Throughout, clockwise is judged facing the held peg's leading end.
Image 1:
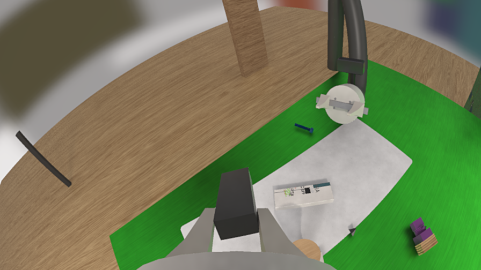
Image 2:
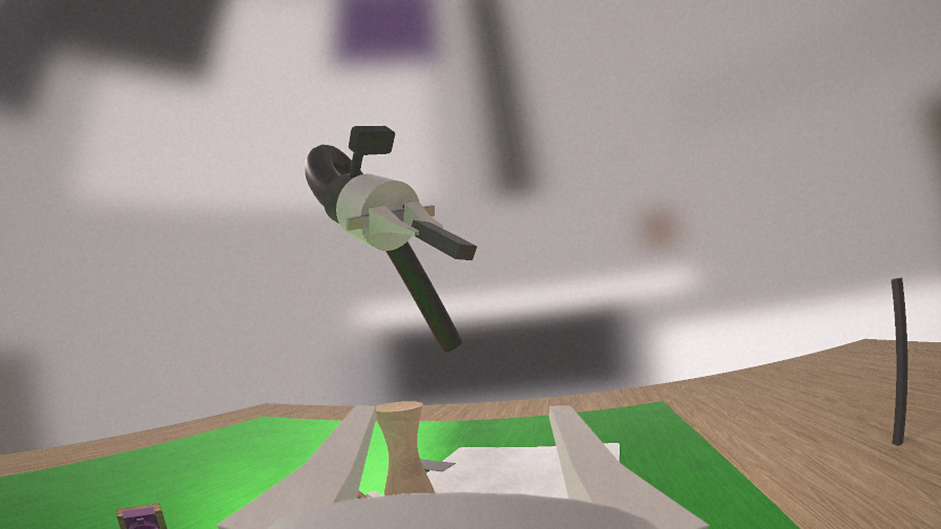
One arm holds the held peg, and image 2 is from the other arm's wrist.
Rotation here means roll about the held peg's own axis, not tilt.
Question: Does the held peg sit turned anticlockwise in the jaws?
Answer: no
